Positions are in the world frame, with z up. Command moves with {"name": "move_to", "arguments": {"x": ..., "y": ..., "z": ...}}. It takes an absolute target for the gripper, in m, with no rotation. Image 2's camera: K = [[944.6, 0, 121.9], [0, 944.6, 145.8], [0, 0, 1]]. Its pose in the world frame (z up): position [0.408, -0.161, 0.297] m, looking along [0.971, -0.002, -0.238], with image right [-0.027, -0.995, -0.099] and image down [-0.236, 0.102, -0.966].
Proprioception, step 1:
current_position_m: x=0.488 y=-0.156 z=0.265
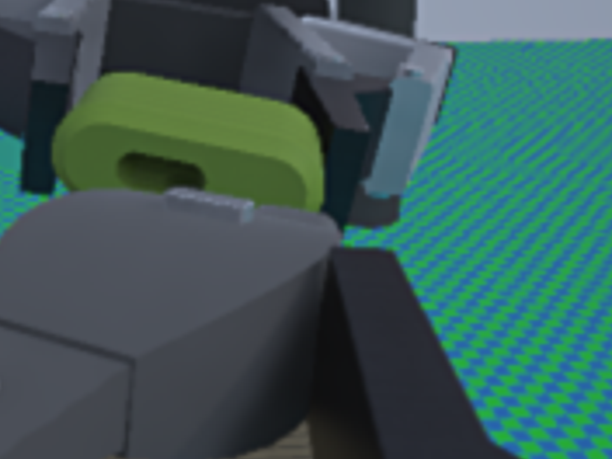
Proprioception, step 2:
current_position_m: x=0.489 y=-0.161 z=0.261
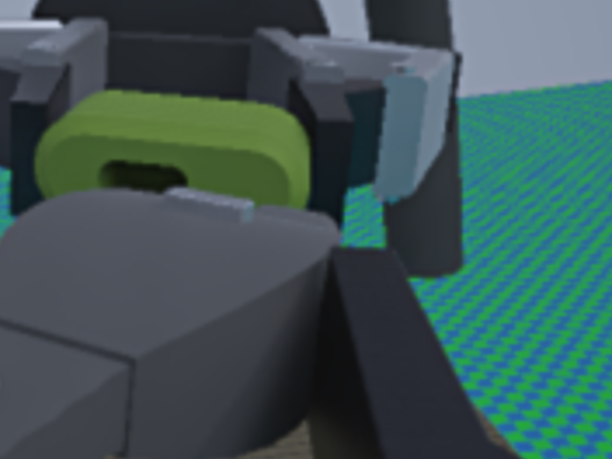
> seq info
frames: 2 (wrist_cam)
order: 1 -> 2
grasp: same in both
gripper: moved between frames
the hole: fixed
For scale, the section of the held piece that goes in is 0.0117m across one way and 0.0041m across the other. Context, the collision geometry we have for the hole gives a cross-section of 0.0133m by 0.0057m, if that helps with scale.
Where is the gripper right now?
x=0.489 y=-0.161 z=0.261
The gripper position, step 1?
x=0.488 y=-0.156 z=0.265
